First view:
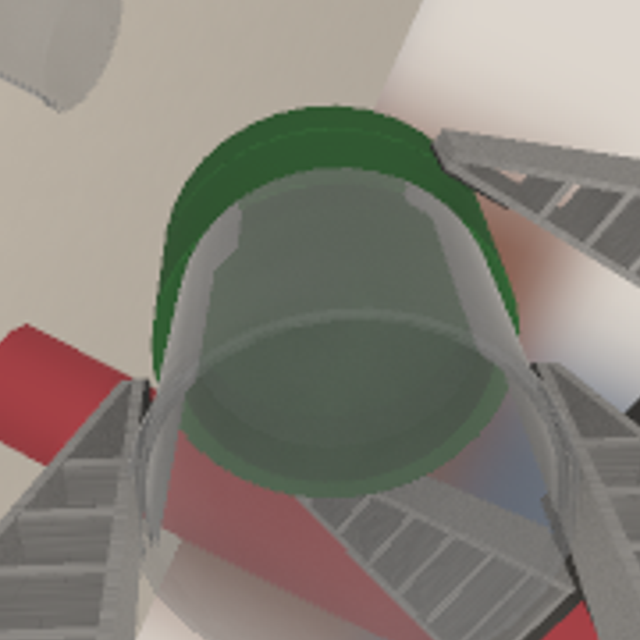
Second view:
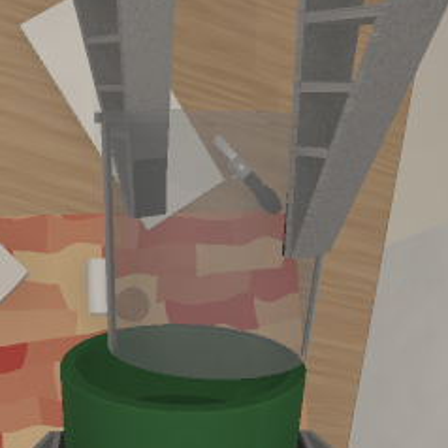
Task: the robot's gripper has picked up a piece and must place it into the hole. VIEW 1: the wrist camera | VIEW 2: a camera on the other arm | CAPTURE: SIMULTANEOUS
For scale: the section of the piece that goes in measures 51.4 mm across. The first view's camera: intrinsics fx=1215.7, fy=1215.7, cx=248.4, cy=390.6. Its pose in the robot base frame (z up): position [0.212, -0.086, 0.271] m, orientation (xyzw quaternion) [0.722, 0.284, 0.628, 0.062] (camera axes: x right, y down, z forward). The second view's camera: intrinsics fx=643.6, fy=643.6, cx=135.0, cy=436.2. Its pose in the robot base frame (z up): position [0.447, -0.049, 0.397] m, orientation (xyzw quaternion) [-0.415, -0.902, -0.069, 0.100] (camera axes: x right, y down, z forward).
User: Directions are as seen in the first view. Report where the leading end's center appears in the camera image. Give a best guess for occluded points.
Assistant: (335, 317)
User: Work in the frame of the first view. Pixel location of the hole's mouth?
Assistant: (335, 353)
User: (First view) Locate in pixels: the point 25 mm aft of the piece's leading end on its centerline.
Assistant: (341, 395)
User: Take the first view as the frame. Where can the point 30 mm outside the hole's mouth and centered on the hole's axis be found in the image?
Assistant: (346, 457)
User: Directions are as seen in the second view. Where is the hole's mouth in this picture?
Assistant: (181, 360)
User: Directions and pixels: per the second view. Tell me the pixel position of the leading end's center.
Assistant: (206, 345)
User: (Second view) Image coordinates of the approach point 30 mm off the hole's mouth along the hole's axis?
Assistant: (185, 239)
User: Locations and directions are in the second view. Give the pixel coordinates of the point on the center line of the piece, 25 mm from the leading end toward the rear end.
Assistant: (213, 245)
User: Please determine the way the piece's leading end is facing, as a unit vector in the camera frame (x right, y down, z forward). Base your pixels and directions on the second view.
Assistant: [-0.01, 0.90, 0.43]
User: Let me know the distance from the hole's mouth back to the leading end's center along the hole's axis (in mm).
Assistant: 2.4
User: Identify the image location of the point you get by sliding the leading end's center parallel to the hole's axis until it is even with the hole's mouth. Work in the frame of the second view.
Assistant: (206, 353)
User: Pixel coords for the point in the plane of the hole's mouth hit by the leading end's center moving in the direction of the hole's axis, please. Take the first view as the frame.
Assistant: (334, 310)
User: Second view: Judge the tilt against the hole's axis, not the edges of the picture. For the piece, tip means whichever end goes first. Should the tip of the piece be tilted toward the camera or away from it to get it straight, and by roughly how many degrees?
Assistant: Away from the camera, 2°
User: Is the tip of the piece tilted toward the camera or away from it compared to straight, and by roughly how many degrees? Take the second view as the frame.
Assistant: Toward the camera, 2°
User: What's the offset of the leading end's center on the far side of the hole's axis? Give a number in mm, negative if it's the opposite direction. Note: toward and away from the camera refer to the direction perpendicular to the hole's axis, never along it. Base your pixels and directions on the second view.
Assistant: 5.4
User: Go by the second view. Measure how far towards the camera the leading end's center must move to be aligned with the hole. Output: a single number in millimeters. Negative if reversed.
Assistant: 5.4
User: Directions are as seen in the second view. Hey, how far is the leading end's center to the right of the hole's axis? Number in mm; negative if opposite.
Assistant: 6.2
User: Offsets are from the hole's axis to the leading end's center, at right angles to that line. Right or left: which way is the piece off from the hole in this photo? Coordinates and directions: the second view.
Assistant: It's off to the right.
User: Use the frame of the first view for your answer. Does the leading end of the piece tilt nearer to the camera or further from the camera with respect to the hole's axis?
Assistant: further
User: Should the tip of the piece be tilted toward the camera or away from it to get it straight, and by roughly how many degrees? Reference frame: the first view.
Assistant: Toward the camera, 2°
